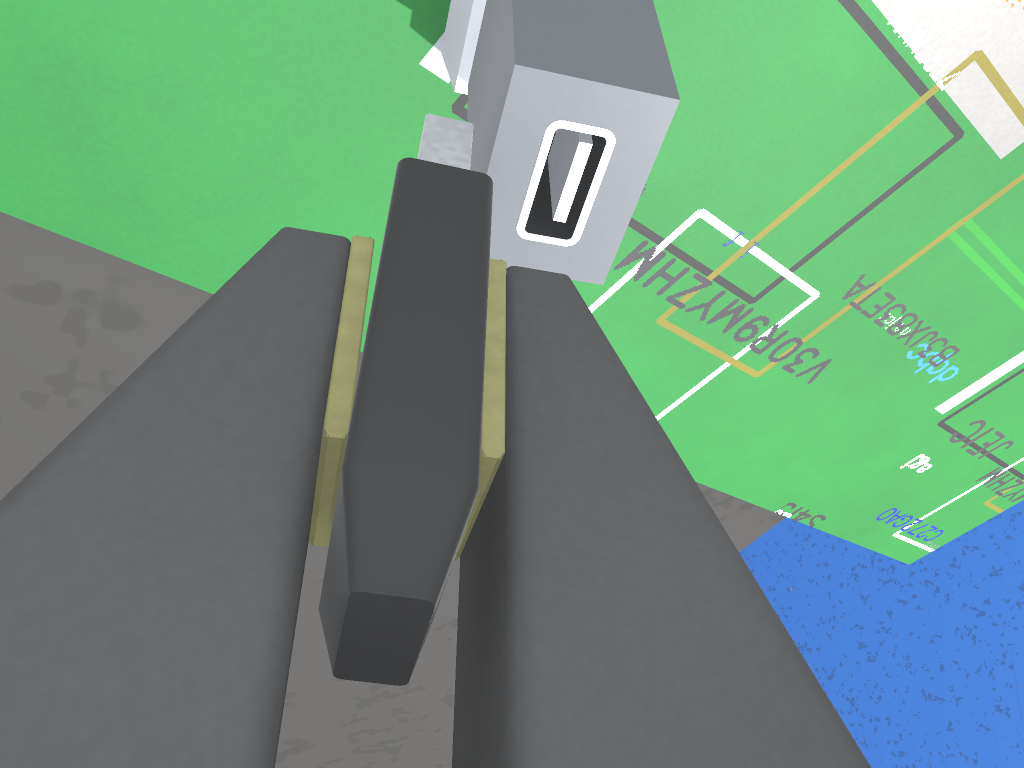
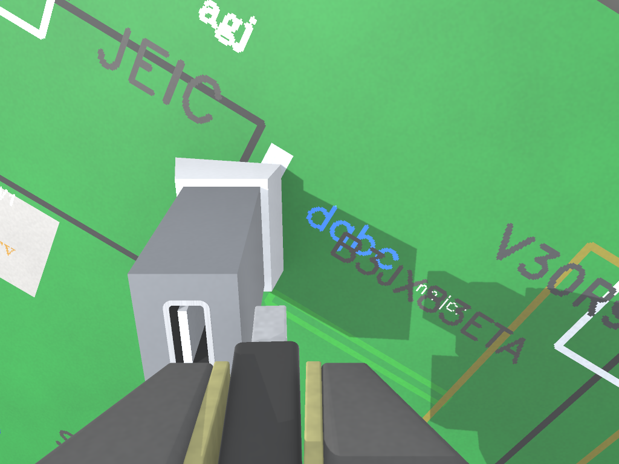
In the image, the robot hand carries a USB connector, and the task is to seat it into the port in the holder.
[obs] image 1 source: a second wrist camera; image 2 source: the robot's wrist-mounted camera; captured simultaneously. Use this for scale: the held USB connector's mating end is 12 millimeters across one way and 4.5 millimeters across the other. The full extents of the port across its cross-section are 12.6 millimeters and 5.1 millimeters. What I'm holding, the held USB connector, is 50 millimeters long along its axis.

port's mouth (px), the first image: [563, 186]
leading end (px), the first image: [438, 171]
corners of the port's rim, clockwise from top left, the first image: [556, 127], [608, 137], [570, 240], [523, 231]
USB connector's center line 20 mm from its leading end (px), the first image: [421, 309]
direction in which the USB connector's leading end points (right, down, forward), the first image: [0.01, -0.73, 0.69]
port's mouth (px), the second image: [190, 341]
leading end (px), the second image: [272, 338]
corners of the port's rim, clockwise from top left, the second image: [168, 305], [203, 305], [210, 374], [177, 374]
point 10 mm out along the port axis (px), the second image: [174, 385]
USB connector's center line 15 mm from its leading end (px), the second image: [268, 411]
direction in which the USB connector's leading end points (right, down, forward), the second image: [-0.04, -0.44, 0.90]
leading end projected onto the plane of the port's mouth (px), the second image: [272, 337]
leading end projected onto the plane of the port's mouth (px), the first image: [439, 169]

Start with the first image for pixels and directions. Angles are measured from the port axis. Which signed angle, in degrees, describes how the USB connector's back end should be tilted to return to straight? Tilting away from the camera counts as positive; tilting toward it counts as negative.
+2°

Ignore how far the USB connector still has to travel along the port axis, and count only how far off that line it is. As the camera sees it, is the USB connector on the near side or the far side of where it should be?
the near side

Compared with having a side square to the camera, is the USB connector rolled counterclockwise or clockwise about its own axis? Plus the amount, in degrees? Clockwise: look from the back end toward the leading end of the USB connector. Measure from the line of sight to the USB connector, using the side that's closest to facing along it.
4° clockwise

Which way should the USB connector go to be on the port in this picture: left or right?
right

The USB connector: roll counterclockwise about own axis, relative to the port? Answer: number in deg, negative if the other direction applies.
0
